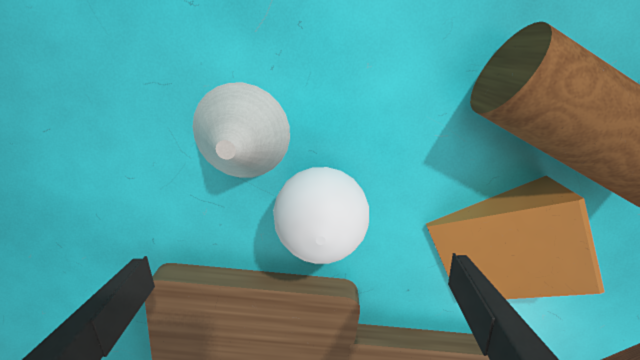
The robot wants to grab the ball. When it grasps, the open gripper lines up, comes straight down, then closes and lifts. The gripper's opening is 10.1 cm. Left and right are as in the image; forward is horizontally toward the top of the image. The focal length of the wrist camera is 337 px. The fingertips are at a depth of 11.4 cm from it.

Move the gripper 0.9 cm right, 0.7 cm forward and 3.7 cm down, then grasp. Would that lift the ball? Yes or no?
Yes

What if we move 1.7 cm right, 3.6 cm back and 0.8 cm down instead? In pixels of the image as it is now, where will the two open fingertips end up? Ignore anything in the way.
(219, 331) and (472, 330)

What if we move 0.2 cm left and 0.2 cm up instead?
(143, 276) and (448, 273)

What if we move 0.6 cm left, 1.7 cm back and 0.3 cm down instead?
(147, 304) and (424, 302)

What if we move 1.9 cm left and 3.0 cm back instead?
(115, 336) and (385, 335)

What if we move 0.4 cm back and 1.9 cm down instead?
(176, 249) and (431, 246)

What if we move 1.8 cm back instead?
(160, 311) and (442, 309)
